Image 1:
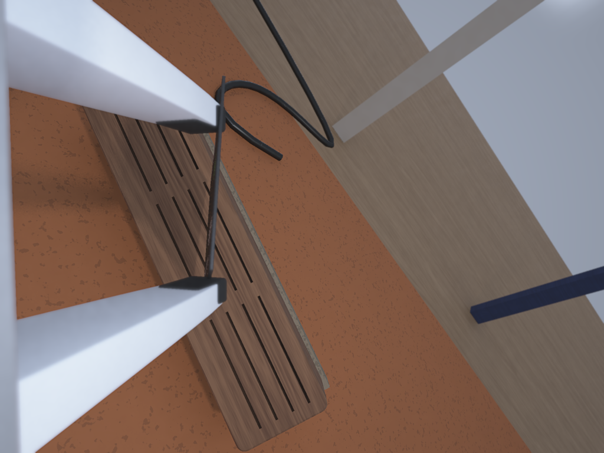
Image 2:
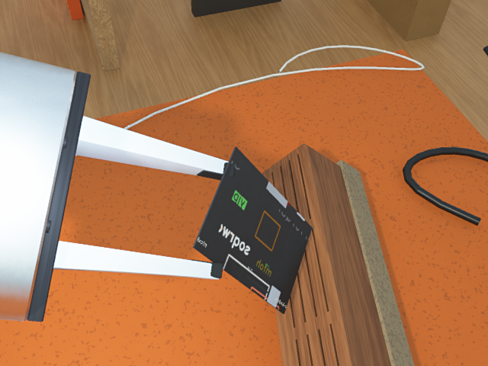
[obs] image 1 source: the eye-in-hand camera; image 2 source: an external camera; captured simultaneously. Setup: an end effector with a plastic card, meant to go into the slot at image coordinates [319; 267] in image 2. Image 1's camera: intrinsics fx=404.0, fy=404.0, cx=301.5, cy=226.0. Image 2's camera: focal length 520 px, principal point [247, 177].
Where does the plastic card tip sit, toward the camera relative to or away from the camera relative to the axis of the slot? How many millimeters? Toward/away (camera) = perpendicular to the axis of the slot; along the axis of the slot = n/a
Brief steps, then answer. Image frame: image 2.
Tip at [298, 269], slot at [319, 267]
Gap along the axis ≈ 9.1 mm
Pushed straight in, it lands at [308, 273]
Its miss has a component of 7.6 px away from the camera
Scale that way ≈ 1.25 px/mm
Offset = 7.6 / 1.25 = 6.1 mm
So: Away, 6.1 mm
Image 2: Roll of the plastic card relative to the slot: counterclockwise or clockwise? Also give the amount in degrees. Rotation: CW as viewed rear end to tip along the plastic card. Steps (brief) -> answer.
Across its tip, its midline runs from [284, 311] to [311, 229]
Matched to the slot, that would run from [304, 310] to [292, 232]
So it's rolled about 28° clockwise
So: Clockwise, 28°
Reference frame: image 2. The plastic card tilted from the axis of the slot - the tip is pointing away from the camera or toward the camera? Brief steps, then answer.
If it were straight, the plastic card would be seen about 46° from end-on
It's seen about 36° from end-on
Its rear end leans 46 - 36 = 10° toward the camera, so its tip points away from the camera
So: Away
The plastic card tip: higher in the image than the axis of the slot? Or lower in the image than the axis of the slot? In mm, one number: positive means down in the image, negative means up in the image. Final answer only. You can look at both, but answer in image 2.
6.0
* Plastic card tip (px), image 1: [207, 238]
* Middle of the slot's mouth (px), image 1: [227, 231]
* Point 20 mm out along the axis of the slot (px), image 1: [220, 226]
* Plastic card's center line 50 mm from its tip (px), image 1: [212, 206]
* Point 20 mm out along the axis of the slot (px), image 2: [296, 257]
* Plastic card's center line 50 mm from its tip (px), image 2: [254, 229]
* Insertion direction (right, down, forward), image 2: [0.72, 0.39, 0.57]
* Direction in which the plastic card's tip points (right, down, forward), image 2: [0.52, 0.52, 0.68]
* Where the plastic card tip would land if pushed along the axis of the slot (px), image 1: [211, 239]
